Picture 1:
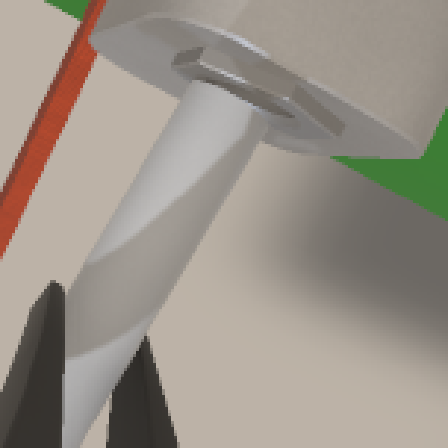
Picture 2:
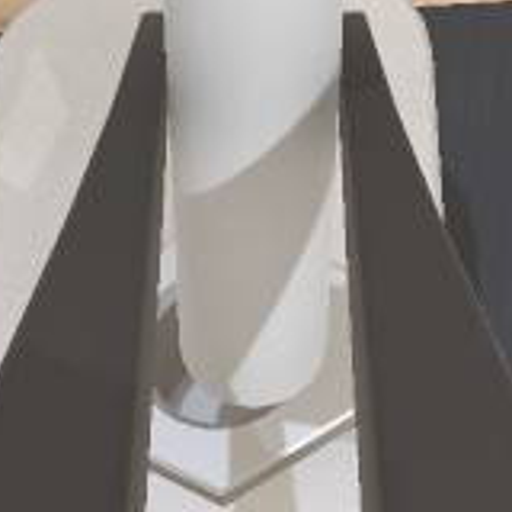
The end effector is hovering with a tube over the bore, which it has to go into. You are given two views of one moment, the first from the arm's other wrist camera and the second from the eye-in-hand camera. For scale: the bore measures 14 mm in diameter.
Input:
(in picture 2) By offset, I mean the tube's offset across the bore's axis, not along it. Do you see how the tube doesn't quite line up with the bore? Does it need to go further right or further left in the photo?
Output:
It needs to go further left.
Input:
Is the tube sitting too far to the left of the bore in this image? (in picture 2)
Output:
No
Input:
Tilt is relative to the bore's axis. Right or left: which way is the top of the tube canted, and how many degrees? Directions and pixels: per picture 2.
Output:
Right, 5.2 degrees
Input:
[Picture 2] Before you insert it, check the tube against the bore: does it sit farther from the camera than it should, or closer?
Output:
Closer
